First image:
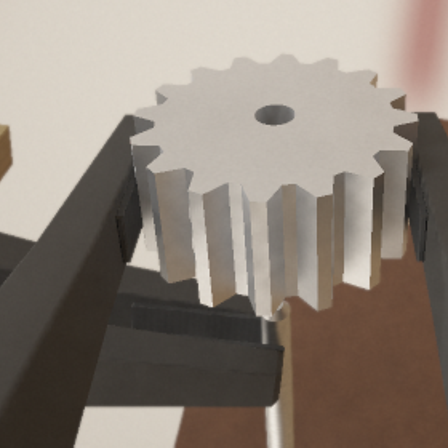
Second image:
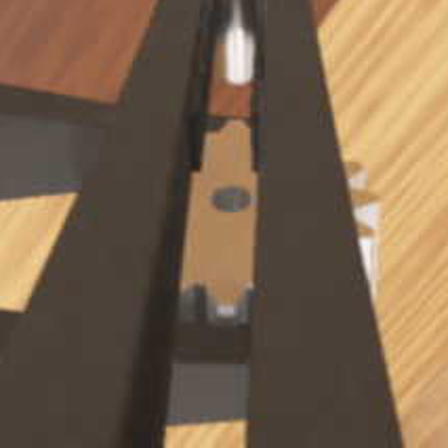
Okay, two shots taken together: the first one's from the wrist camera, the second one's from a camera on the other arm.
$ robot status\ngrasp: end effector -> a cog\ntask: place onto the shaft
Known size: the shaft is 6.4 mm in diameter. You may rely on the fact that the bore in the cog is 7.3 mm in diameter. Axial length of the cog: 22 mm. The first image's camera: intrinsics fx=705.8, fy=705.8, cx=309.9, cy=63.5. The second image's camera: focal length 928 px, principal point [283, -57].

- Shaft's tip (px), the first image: [275, 304]
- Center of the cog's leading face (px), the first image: [278, 216]
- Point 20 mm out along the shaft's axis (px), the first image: [271, 227]
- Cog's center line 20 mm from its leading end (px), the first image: [275, 126]
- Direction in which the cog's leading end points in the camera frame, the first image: [0.01, 0.90, 0.44]
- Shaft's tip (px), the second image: [238, 79]
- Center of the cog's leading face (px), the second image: [231, 199]
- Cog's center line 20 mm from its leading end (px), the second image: [233, 292]
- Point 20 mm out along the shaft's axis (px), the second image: [240, 184]
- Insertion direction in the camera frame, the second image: [0.00, -0.93, -0.36]
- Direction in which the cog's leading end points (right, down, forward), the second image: [0.00, -0.93, -0.36]
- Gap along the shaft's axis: 24.2 mm
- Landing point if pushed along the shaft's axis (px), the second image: [228, 74]
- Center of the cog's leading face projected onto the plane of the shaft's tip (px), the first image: [282, 310]
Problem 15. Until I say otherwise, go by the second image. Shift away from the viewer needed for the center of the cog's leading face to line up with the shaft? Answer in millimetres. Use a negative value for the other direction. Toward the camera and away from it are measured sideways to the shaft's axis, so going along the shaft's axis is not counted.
-1.7
